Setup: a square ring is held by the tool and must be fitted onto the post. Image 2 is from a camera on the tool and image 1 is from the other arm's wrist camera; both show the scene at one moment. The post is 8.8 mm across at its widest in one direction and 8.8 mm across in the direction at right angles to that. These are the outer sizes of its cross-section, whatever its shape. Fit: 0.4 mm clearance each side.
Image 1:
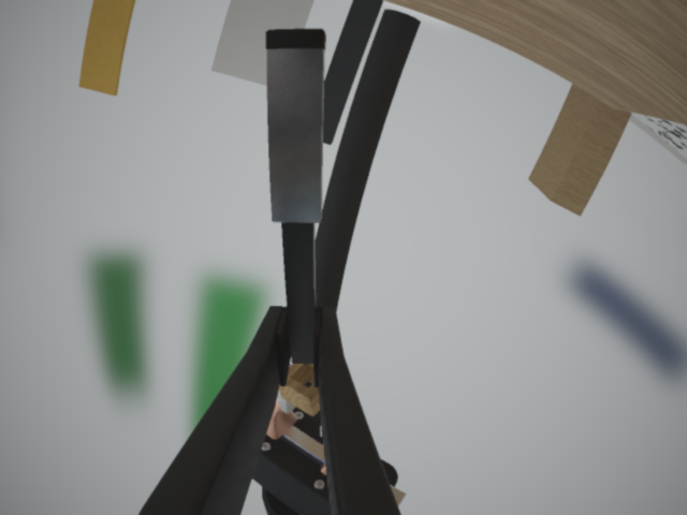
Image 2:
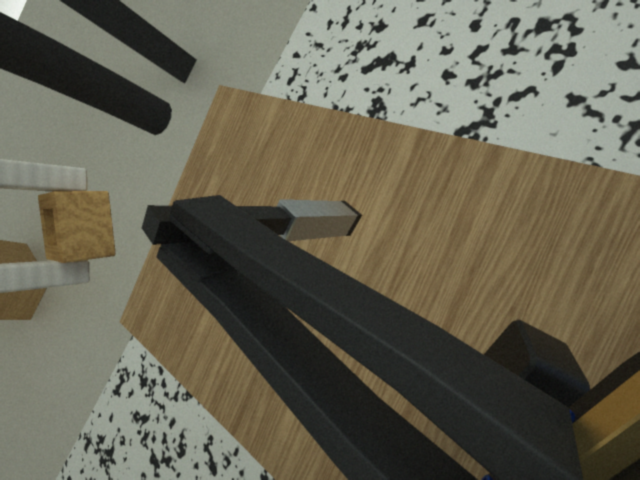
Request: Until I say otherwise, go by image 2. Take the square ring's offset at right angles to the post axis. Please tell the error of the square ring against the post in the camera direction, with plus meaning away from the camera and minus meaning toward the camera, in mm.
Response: +1.4 mm
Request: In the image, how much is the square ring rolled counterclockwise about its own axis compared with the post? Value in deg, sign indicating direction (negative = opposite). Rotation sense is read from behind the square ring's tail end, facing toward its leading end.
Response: +36
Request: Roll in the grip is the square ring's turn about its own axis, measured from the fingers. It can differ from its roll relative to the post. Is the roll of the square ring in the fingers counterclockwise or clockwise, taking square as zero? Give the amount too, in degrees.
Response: 0 deg
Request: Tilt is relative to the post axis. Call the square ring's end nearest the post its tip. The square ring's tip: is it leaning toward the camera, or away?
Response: toward
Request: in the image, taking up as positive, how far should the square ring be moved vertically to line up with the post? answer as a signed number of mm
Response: -0.8 mm
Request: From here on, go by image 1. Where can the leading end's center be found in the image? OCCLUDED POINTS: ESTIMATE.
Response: (306, 374)
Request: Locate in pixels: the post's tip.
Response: (304, 355)
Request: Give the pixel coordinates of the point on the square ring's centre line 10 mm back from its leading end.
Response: (309, 390)
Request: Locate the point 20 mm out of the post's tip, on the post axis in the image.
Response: (306, 389)
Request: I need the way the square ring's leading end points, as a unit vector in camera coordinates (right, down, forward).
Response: [-0.02, -0.88, -0.48]
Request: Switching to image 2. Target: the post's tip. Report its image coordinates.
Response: (150, 225)
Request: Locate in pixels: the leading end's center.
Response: (101, 223)
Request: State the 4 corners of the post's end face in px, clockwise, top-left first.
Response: (147, 205), (159, 221), (152, 245), (141, 228)
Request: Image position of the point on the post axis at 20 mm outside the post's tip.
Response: (73, 227)
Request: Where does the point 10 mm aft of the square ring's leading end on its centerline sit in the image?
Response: (58, 226)
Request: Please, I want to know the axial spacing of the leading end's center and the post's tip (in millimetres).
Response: 13.0
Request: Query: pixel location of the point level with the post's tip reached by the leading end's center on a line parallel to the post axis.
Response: (148, 222)
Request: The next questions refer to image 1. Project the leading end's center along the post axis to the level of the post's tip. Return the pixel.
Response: (305, 352)
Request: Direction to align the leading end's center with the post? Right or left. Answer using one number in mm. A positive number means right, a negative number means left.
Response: -0.3
